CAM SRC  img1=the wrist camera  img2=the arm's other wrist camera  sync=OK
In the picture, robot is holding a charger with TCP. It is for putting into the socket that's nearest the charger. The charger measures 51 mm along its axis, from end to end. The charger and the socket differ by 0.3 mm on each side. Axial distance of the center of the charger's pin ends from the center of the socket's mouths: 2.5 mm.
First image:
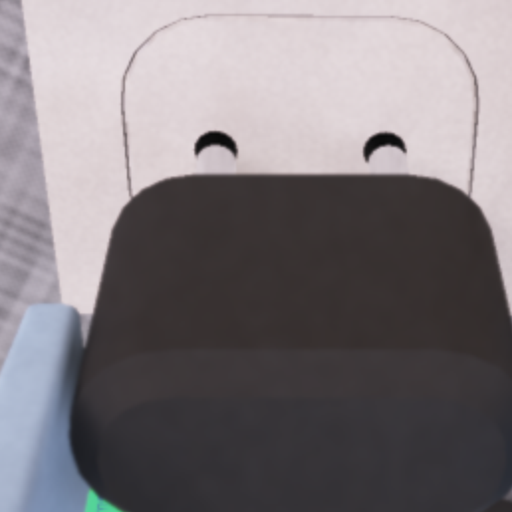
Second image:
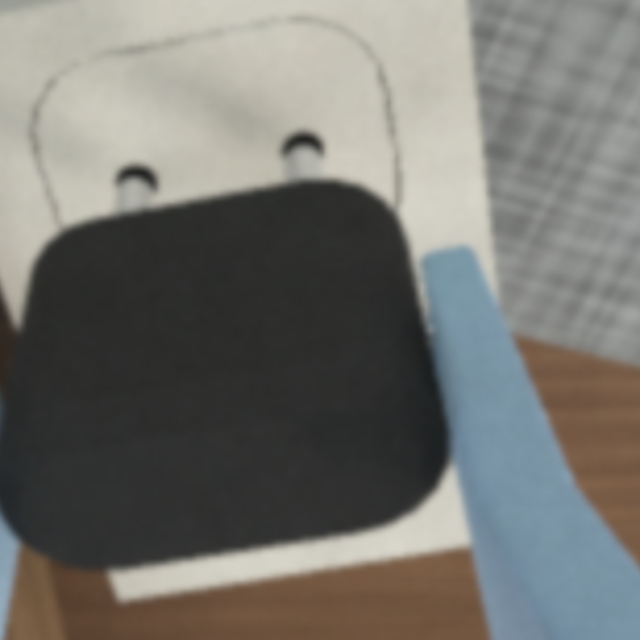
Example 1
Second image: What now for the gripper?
It's lined up and straight, so slide it straight in.
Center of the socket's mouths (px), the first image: (300, 151)
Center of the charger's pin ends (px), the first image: (302, 161)
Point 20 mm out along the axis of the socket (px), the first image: (298, 243)
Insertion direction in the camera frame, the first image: [-0.01, -0.60, 0.80]
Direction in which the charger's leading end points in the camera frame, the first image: [-0.01, -0.60, 0.80]
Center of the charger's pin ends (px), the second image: (217, 178)
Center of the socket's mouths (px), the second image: (219, 167)
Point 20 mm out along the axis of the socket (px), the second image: (221, 265)
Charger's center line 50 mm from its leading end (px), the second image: (219, 485)
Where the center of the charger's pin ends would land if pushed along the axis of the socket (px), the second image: (217, 167)
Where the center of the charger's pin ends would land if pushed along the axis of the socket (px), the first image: (302, 151)
